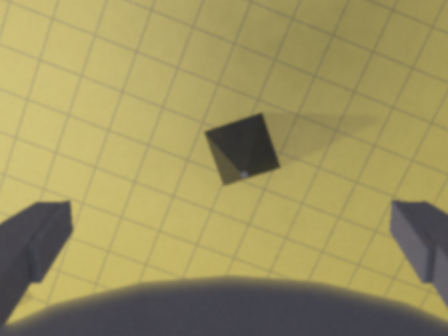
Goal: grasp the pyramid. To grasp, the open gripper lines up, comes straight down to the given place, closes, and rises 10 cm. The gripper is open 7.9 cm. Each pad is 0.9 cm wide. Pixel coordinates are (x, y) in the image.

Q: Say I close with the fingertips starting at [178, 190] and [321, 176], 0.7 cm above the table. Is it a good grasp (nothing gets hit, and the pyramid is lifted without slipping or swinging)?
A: No.
